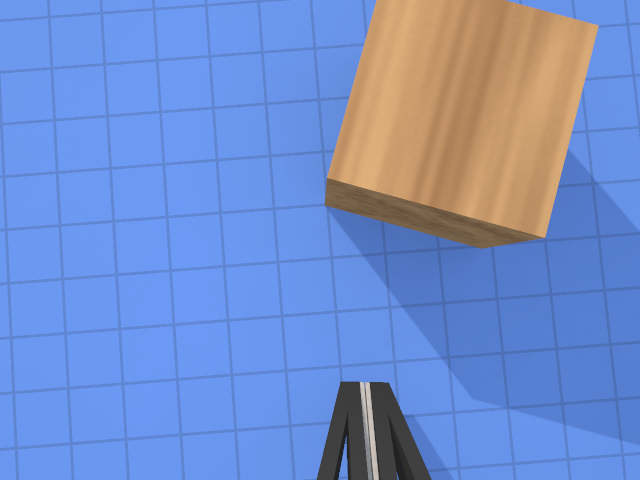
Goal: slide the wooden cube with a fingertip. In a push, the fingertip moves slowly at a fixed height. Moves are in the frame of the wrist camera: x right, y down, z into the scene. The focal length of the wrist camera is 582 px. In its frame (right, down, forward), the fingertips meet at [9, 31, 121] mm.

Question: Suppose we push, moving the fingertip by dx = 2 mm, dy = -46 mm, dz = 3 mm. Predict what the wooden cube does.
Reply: It slides, and turns clockwise by about 15° (seen from above).
